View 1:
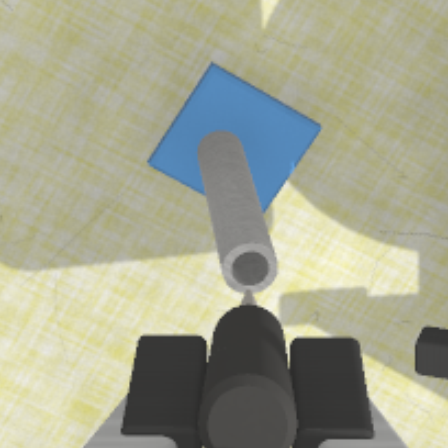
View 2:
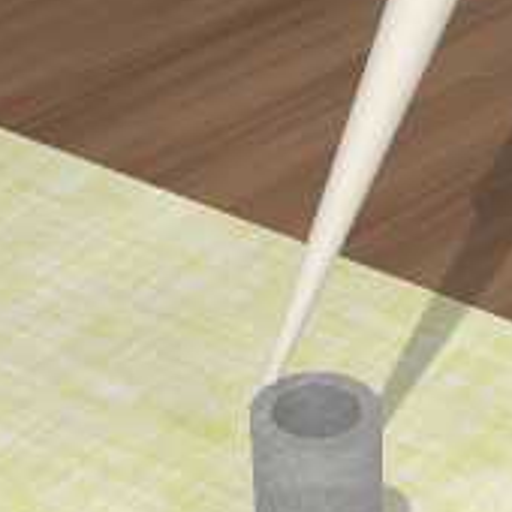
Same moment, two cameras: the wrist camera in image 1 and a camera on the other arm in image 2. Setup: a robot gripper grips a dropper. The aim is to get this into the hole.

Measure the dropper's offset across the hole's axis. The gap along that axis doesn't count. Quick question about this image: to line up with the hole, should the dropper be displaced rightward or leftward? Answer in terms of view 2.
It should be displaced rightward.
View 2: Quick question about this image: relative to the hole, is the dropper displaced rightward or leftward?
It's displaced leftward.
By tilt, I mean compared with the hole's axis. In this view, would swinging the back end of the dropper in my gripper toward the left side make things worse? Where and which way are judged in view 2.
No
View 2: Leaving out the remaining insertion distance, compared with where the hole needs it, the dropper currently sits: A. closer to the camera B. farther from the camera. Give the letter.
B
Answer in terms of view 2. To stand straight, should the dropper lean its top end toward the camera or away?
toward
